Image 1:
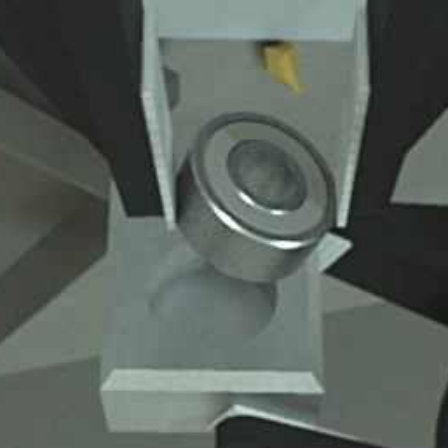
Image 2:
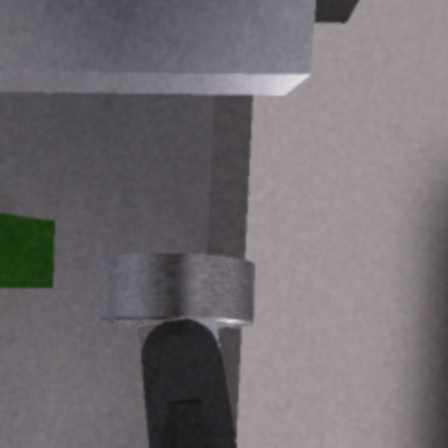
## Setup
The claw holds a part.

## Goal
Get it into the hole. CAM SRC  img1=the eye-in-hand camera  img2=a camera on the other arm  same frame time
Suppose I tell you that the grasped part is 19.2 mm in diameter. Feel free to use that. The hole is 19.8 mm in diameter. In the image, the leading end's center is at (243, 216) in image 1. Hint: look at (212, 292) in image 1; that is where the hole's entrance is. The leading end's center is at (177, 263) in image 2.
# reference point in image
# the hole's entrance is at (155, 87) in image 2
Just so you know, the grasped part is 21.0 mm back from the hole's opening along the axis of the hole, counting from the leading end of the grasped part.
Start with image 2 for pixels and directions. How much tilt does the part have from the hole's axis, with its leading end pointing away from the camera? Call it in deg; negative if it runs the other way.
+20

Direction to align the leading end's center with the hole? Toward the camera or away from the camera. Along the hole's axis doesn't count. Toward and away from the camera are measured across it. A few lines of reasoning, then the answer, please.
Image 2: leading end at (177, 263), hole at (155, 87)
Image 1: leading end at (243, 216), hole at (212, 292)
Let g be the gap along the axis, d the offset away from image 2's camera, and s the offset to the right in image 2
s ≈ 3.3 mm
In image 2 it looks 21.1 mm out along the axis: 1.0 g - 0.04 d = 21.1
In image 1 it looks 3.8 mm across the axis (right is positive): -1.0 d + 0.05 s = 3.8
Solving: g = 21.0 mm, d = -3.6 mm
Answer: away

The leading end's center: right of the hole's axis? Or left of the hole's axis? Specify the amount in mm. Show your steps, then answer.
Leading end at (177, 263), hole at (155, 87)
Gap along the axis ≈ 21.0 mm
Pushed straight in, it lands at (183, 89)
Its miss has a component of 27.2 px right
Scale that way ≈ 8.36 px/mm
Offset = 27.2 / 8.36 = 3.3 mm
Answer: 3.3 mm right
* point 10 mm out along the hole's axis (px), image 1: (212, 250)
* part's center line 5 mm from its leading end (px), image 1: (259, 190)
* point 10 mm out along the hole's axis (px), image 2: (154, 170)
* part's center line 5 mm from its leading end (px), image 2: (176, 303)
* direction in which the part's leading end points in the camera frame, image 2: [0.03, -1.00, 0.02]
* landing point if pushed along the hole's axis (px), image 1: (237, 310)

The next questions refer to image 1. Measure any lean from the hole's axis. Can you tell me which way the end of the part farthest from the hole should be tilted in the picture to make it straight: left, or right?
Left

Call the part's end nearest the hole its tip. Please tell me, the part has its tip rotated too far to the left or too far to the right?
Too far to the left.
